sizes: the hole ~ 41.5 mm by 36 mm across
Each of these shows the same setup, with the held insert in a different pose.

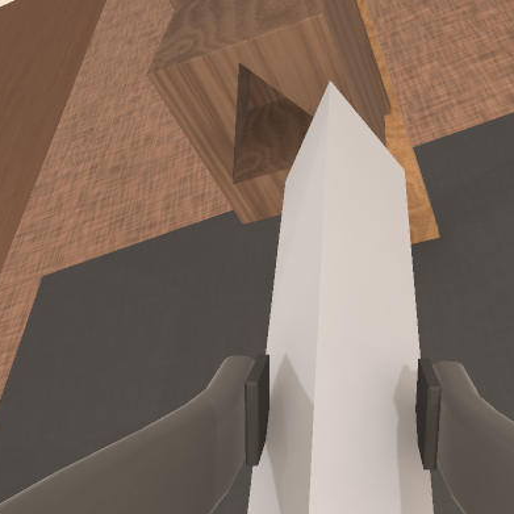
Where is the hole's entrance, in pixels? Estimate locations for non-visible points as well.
(276, 135)

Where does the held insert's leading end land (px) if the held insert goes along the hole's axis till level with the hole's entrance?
(340, 130)

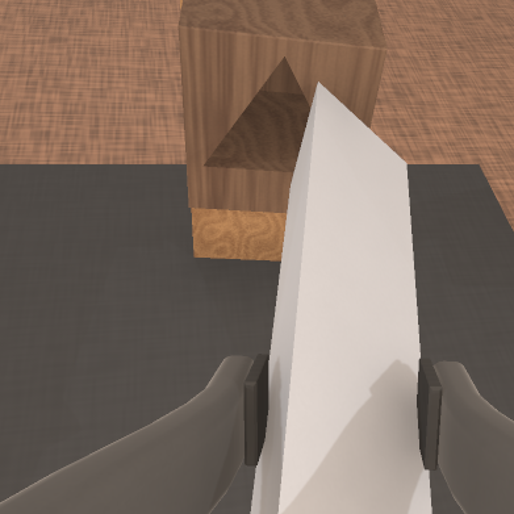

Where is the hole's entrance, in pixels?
(278, 137)

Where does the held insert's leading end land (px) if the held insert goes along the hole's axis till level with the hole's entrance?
(338, 141)

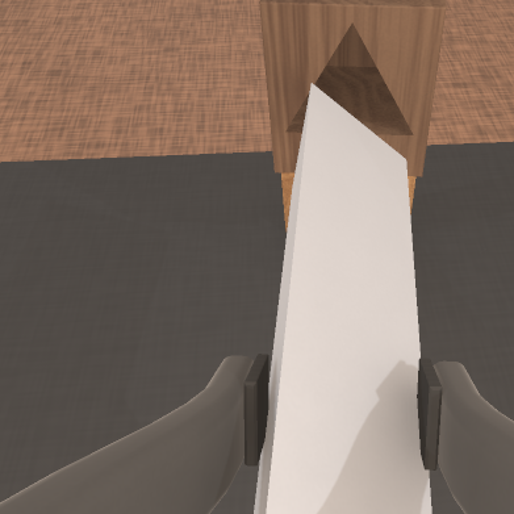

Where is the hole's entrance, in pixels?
(350, 100)

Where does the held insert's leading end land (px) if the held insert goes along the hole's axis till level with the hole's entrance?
(339, 99)

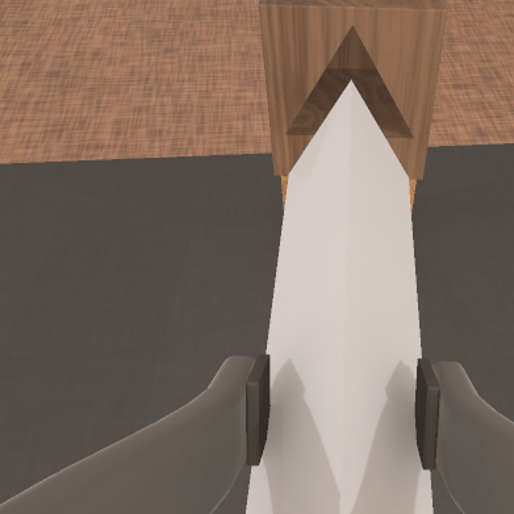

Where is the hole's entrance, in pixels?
(350, 103)

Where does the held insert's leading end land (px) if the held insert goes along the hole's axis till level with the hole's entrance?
(350, 103)

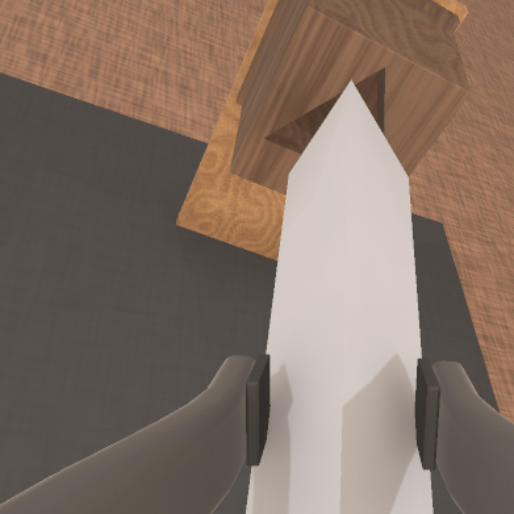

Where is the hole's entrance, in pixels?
(343, 135)

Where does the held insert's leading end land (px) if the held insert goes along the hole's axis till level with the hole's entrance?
(349, 125)

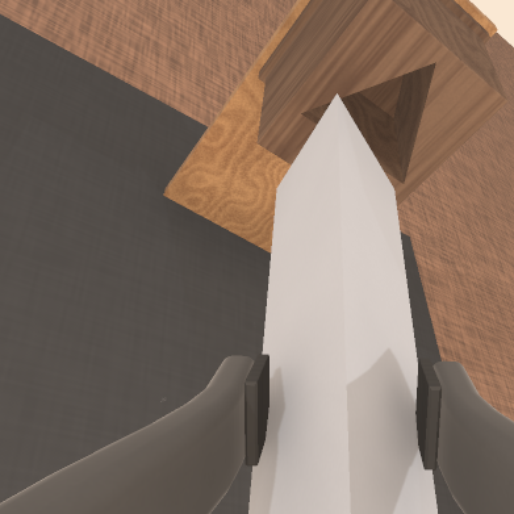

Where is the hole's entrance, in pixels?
(380, 123)

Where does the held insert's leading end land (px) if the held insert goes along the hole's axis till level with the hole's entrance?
(335, 131)
